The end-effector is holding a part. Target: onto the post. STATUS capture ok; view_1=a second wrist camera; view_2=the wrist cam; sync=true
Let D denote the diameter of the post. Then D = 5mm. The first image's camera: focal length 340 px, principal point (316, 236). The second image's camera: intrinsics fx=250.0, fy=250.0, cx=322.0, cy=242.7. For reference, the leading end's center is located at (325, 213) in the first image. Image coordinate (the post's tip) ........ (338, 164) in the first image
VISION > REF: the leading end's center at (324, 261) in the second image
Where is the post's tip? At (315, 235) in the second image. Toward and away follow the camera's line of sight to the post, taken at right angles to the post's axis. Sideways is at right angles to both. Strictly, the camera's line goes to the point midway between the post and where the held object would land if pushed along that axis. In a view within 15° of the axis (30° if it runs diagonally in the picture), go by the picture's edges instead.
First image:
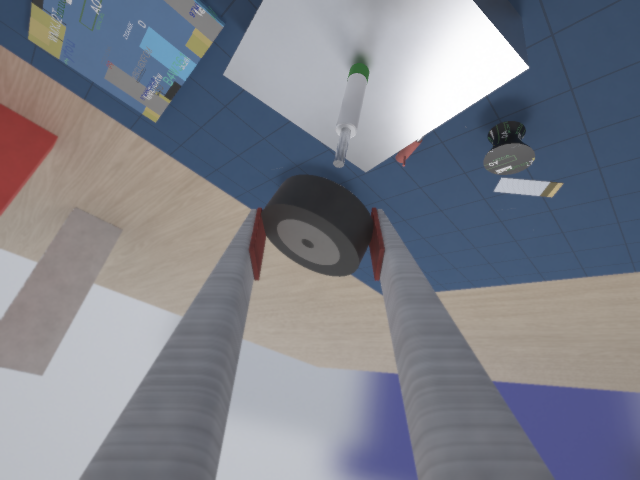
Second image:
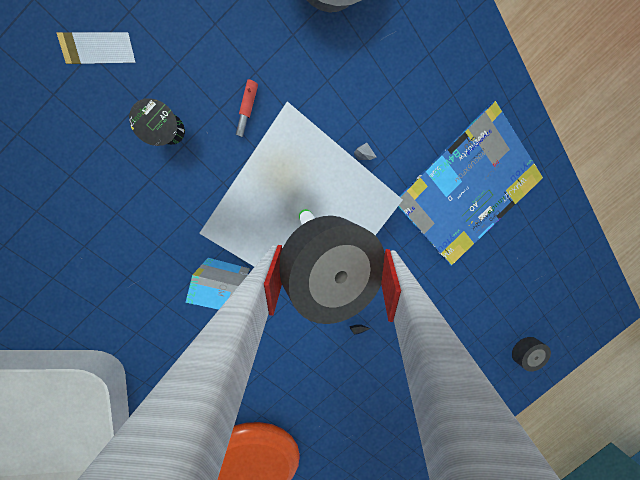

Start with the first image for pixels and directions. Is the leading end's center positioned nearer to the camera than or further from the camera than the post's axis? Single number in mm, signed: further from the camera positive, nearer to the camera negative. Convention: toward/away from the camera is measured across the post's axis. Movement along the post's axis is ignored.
-4.7
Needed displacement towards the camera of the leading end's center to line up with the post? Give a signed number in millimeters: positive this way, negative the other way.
-4.7
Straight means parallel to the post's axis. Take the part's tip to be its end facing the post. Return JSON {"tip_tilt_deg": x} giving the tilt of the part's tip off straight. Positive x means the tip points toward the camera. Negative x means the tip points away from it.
{"tip_tilt_deg": -2.7}
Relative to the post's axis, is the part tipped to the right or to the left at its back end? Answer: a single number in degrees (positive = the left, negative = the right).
15.0
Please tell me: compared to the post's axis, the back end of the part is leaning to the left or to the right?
Left
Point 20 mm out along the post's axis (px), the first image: (330, 199)
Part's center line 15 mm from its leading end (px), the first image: (308, 241)
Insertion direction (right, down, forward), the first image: [0.20, -0.86, 0.47]
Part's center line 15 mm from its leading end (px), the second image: (340, 276)
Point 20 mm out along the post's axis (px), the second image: (321, 245)
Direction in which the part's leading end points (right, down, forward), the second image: [-0.39, -0.32, 0.86]
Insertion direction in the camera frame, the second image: [-0.15, -0.26, 0.95]
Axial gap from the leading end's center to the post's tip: 30.1 mm
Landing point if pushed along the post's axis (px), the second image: (315, 243)
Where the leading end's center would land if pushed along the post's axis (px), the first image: (338, 156)
